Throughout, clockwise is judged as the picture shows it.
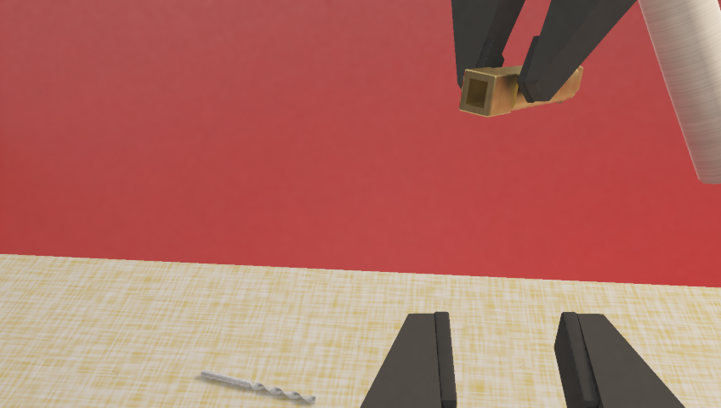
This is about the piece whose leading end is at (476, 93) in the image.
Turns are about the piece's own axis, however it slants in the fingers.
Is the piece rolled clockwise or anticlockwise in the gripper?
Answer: clockwise
